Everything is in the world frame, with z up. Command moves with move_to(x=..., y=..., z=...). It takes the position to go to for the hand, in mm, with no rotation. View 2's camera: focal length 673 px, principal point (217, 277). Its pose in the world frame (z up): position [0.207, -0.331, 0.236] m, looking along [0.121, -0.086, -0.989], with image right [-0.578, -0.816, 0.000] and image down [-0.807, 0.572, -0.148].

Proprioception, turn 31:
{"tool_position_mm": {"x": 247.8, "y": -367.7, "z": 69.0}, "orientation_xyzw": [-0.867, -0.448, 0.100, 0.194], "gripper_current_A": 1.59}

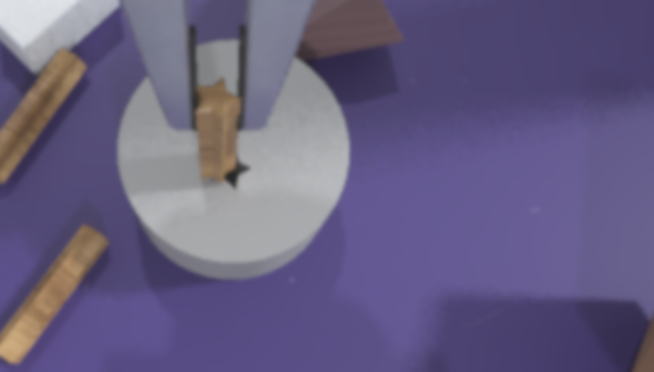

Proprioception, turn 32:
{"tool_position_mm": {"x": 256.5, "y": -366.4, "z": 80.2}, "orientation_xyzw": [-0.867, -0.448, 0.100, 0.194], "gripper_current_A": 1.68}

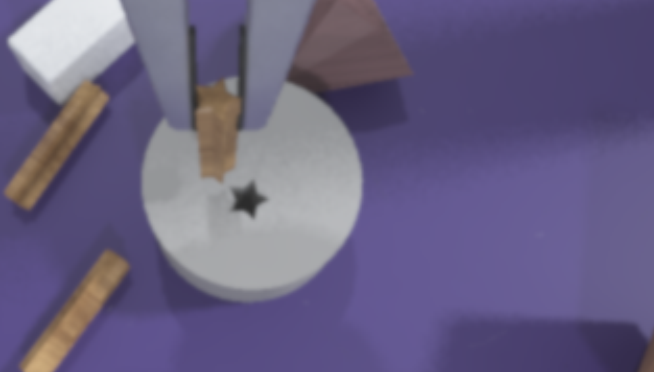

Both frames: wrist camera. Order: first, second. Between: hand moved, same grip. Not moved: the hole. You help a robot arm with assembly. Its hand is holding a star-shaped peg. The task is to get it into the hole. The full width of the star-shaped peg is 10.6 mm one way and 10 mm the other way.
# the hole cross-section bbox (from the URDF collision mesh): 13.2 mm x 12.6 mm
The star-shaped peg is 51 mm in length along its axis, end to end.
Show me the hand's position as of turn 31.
{"x": 247.8, "y": -367.7, "z": 69.0}

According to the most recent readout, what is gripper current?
1.68 A

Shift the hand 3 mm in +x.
move_to(x=259.5, y=-366.4, z=80.2)
